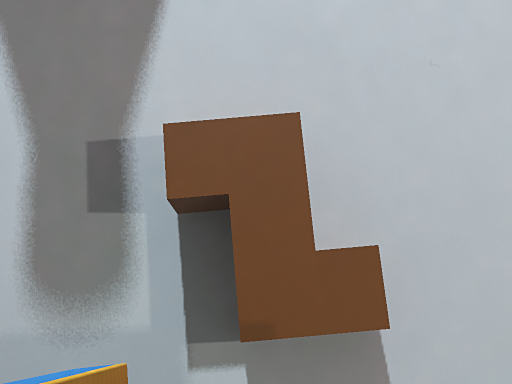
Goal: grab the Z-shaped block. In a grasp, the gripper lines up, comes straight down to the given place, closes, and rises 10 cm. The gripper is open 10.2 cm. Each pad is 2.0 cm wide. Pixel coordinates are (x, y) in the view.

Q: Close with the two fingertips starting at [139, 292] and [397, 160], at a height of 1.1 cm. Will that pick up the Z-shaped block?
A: Yes.
